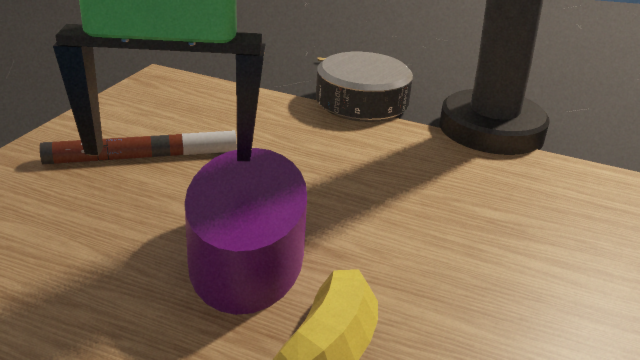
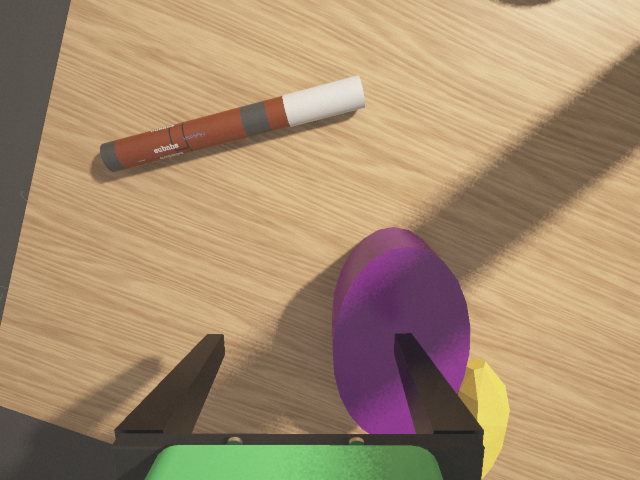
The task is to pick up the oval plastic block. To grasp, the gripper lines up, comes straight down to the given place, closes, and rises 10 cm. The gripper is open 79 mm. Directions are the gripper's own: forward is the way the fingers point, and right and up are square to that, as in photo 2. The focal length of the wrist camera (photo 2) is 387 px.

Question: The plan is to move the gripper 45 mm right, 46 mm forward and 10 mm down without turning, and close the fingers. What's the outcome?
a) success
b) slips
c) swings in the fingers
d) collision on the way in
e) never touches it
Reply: a

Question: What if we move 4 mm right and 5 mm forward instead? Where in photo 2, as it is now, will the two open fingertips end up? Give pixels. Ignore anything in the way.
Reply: (235, 338) and (401, 337)

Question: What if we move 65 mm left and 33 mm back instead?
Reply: (36, 388) and (238, 388)

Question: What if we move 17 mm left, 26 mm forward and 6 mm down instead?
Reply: (206, 329) and (353, 328)

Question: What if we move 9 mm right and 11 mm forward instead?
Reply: (248, 332) and (409, 331)

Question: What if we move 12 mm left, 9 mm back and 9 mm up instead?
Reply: (190, 336) and (370, 335)

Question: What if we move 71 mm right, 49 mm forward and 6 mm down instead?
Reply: (367, 310) and (502, 310)

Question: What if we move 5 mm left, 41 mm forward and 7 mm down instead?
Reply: (235, 318) and (373, 317)
